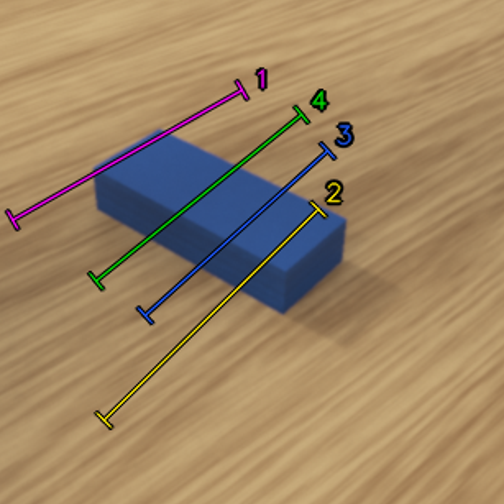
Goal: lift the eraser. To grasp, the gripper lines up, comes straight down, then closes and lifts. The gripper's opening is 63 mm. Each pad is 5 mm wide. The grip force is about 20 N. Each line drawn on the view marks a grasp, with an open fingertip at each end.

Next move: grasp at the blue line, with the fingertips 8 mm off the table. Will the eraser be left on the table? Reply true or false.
false
